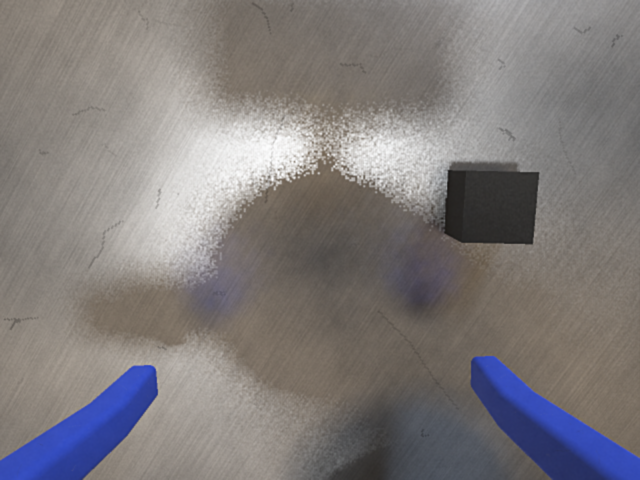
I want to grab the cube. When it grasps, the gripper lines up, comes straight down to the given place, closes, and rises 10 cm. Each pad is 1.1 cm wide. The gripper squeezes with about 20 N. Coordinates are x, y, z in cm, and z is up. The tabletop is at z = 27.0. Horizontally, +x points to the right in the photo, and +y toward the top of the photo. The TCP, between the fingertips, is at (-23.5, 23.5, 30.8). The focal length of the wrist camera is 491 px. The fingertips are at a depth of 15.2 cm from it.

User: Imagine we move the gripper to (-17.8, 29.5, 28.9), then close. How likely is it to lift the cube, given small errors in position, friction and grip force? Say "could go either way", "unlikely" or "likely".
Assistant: likely

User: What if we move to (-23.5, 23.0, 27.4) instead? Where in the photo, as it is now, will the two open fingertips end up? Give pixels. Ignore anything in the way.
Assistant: (187, 356) and (443, 349)

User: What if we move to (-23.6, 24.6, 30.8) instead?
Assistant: (151, 348) and (468, 339)

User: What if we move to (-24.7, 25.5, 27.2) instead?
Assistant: (152, 290) and (410, 283)

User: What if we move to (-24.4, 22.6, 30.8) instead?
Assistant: (128, 410) and (439, 403)
